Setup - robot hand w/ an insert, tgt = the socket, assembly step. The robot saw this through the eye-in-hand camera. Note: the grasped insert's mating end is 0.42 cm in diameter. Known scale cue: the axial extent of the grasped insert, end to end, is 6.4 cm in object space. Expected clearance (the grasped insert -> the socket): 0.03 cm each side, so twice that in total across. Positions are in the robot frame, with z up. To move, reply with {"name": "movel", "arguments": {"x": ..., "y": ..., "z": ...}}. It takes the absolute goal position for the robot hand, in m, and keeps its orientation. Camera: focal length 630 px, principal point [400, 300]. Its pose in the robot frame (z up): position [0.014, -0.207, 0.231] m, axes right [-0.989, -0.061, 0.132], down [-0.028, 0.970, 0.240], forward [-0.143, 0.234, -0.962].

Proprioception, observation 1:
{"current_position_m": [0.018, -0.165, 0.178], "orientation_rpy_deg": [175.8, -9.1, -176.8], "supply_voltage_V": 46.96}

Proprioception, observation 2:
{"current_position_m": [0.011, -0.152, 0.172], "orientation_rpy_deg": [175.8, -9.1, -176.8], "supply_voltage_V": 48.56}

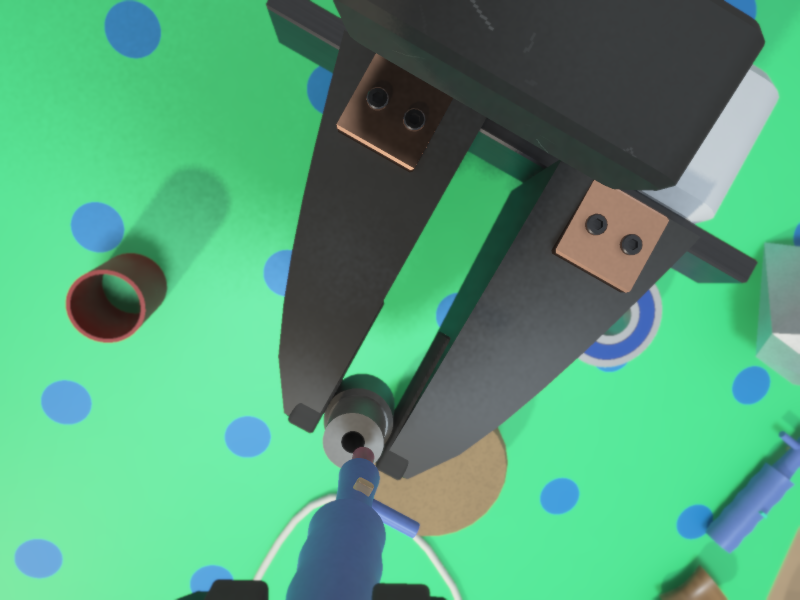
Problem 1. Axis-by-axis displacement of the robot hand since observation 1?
[-0.007, 0.013, -0.006]

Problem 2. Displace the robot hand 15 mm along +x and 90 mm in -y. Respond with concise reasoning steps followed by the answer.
Now at [0.011, -0.152, 0.172]
Move by [0.015, -0.090, 0.000]
x: 0.011 + 0.015 = 0.026
y: -0.152 - 0.090 = -0.242
z: 0.172 + 0.000 = 0.172
So: {"name": "movel", "arguments": {"x": 0.026, "y": -0.242, "z": 0.172}}

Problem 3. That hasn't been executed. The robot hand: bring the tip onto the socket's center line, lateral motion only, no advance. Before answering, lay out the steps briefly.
Now at [0.011, -0.152, 0.172]
Move by [0.003, 0.000, 0.000]
x: 0.011 + 0.003 = 0.014
y: -0.152 + 0.000 = -0.152
z: 0.172 + 0.000 = 0.172
So: {"name": "movel", "arguments": {"x": 0.014, "y": -0.152, "z": 0.172}}
